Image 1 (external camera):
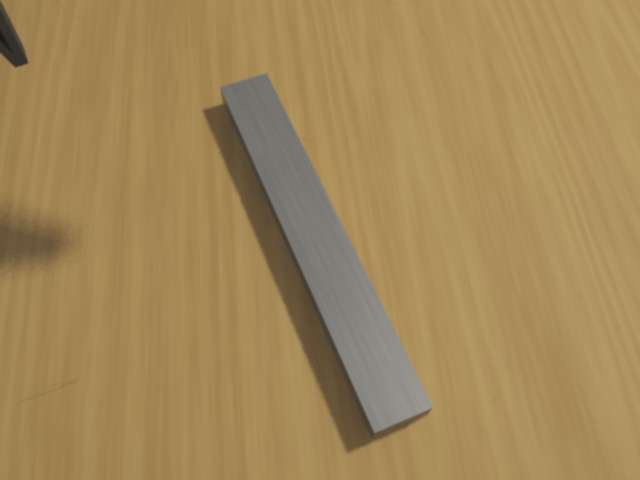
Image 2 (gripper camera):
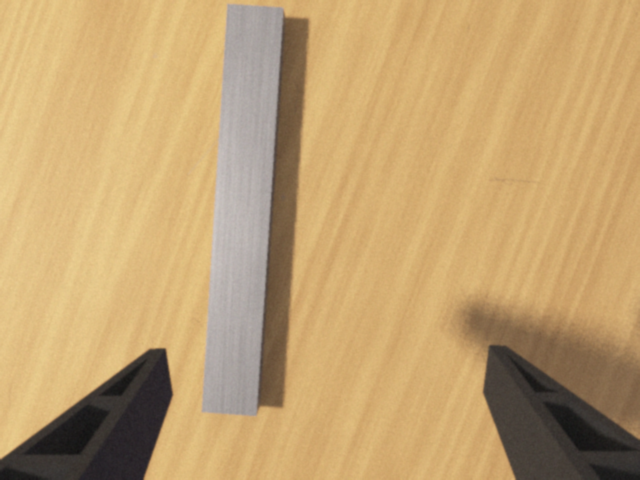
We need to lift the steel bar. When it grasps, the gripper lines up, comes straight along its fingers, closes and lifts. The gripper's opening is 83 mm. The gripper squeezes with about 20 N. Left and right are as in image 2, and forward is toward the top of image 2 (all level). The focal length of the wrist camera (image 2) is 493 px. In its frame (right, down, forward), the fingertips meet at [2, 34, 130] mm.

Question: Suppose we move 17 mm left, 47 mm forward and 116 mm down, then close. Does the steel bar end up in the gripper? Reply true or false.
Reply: true

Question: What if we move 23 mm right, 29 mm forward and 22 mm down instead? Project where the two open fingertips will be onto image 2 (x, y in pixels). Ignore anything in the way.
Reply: [267, 256] and [539, 253]

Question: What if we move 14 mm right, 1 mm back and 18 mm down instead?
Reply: [235, 356] and [512, 353]

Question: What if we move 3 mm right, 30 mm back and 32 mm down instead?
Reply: [209, 433] and [461, 431]

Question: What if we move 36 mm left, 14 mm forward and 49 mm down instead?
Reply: [112, 292] and [341, 289]
